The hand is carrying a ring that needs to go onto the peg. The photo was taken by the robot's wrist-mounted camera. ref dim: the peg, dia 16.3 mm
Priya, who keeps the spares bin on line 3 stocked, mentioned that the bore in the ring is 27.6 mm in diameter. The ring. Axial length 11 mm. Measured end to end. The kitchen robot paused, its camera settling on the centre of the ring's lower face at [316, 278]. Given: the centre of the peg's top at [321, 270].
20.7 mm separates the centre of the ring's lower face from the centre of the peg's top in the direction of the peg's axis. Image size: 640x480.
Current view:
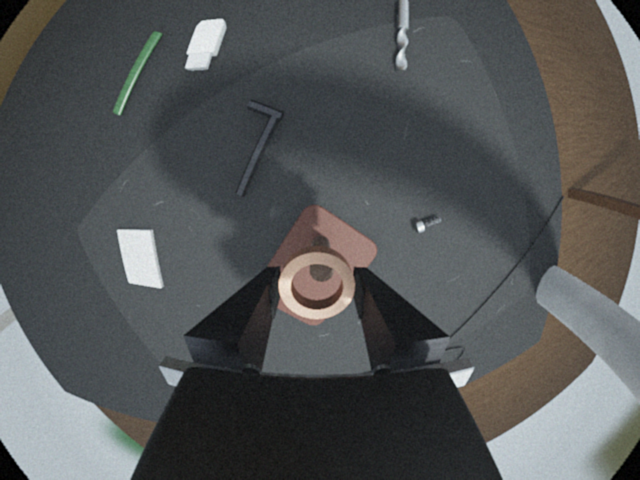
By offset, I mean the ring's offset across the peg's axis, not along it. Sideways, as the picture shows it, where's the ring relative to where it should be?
Too far left
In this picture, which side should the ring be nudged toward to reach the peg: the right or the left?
It should be nudged toward the right.
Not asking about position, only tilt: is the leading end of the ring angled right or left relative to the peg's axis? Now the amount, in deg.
0°
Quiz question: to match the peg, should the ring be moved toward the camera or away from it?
Away from it
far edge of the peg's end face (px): [321, 281]
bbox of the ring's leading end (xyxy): [281, 245, 351, 308]
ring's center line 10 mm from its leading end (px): [316, 287]
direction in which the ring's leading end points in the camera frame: [-0.02, -0.30, 0.95]
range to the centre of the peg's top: 15.2 cm
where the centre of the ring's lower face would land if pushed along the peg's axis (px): [316, 264]
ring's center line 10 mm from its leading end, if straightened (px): [316, 287]
